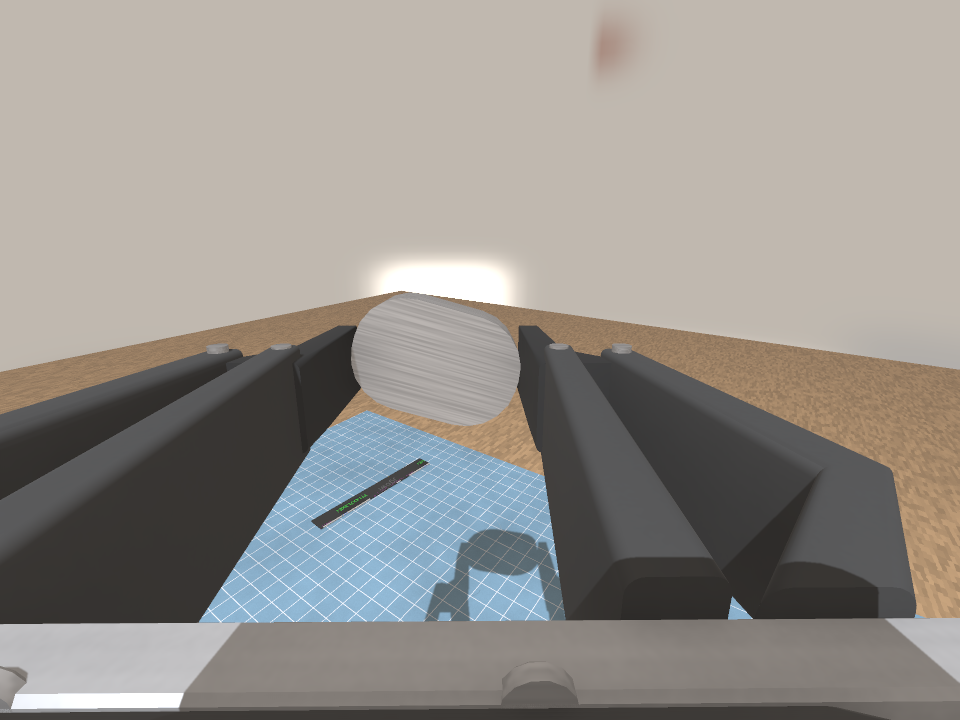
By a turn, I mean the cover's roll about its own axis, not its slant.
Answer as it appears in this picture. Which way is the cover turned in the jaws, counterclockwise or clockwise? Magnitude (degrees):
Clockwise, 16°
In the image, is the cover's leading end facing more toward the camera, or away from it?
Away
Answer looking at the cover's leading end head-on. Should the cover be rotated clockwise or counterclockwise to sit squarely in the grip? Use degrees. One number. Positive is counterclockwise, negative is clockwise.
-16
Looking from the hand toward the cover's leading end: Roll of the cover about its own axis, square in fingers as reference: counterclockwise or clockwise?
Clockwise
